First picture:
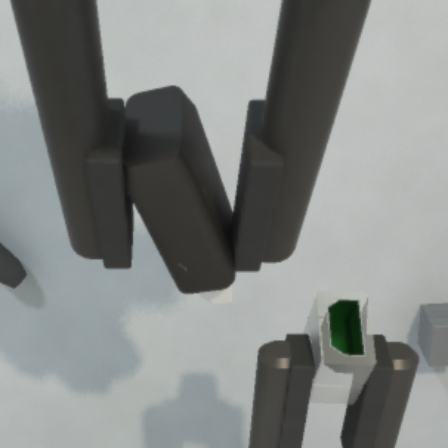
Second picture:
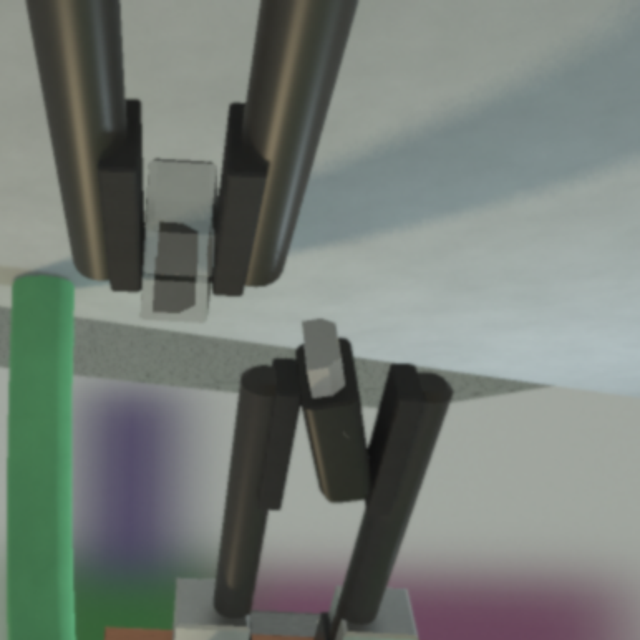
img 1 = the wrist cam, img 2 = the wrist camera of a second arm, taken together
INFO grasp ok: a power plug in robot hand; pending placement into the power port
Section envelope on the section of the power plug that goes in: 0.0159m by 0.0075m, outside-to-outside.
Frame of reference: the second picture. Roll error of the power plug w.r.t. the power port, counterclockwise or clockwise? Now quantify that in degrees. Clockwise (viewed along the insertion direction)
0 degrees
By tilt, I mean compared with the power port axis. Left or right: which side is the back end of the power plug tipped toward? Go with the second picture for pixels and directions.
Right
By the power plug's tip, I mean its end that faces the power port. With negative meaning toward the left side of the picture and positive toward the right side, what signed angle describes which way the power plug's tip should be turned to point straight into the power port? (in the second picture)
+18°
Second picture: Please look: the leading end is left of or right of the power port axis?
Right
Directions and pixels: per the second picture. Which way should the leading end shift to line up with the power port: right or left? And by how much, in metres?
Left, 0.0331 m
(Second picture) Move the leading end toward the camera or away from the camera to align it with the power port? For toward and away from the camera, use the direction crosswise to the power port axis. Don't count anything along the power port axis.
Toward
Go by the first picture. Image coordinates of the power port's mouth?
(345, 326)
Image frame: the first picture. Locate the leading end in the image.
(216, 275)
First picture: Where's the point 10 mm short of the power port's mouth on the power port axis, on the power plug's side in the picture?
(354, 305)
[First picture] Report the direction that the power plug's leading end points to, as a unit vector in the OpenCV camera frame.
[0.31, 0.46, 0.83]
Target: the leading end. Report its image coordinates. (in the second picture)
(320, 342)
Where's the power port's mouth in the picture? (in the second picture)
(174, 284)
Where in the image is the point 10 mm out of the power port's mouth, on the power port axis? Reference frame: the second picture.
(171, 318)
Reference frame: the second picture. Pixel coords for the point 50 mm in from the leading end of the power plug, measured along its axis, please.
(344, 472)
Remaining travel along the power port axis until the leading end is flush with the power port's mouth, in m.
0.0170 m
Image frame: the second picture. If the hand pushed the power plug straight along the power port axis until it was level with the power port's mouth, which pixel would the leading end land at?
(336, 285)
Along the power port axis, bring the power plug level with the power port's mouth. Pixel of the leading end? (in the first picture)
(211, 314)
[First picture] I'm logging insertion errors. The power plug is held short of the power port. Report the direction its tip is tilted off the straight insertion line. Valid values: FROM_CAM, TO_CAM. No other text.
FROM_CAM
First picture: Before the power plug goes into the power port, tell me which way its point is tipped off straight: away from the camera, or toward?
Away
